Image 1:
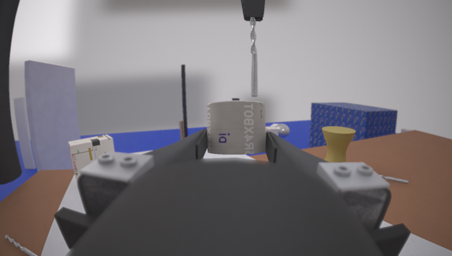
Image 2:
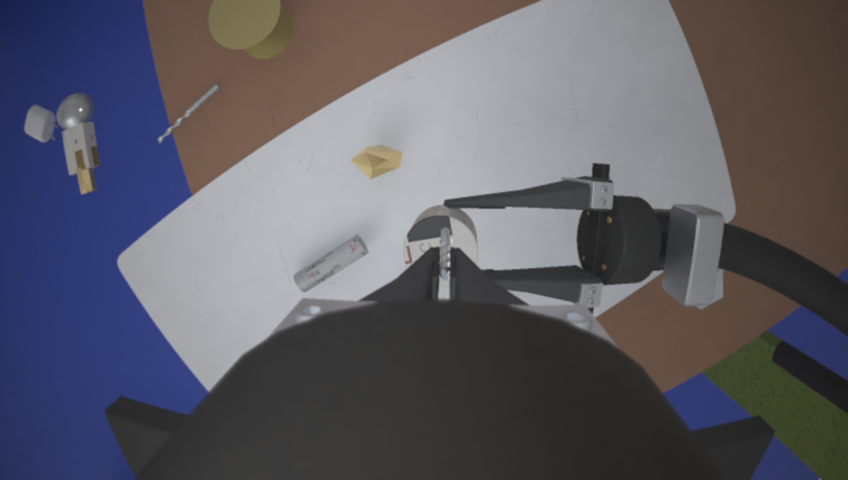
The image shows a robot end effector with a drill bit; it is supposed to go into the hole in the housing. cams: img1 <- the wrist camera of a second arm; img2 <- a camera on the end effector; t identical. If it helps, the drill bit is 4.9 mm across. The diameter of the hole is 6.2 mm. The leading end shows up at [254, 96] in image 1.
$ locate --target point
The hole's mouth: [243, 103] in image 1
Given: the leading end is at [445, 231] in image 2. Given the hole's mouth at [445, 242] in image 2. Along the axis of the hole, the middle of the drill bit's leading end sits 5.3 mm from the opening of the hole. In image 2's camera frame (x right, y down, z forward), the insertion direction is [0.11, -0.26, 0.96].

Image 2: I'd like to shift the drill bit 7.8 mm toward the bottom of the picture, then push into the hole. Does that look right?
Not yet. Swing the drill bit's rear end 3 degrees to the left, pivoting on its leading end. Then make that move, and push it straight in.
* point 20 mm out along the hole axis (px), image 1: [243, 77]
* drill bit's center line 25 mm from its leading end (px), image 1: [254, 63]
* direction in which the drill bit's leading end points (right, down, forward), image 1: [-0.01, 1.00, 0.04]
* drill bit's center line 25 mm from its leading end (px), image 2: [445, 242]
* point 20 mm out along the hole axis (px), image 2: [442, 253]
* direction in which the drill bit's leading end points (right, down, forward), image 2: [0.06, -0.24, 0.97]
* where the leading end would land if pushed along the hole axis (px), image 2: [446, 229]
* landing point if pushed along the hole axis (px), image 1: [254, 103]
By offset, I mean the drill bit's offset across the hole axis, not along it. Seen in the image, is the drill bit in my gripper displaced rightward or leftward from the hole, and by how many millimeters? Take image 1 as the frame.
Rightward, 7.9 mm
